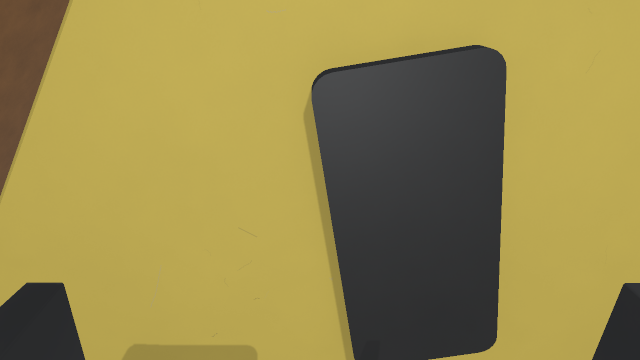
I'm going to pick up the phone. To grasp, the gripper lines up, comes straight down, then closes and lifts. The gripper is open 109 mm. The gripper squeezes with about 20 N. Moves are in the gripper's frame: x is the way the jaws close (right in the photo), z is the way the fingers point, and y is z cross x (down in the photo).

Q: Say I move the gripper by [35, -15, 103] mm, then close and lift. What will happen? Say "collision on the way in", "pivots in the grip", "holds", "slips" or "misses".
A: holds
